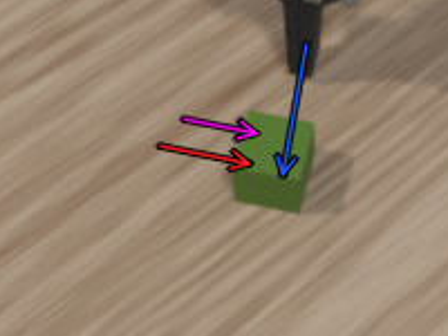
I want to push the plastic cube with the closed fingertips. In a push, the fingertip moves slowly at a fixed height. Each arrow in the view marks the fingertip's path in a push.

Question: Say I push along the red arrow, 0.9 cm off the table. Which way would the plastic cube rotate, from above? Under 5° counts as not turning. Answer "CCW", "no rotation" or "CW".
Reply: no rotation
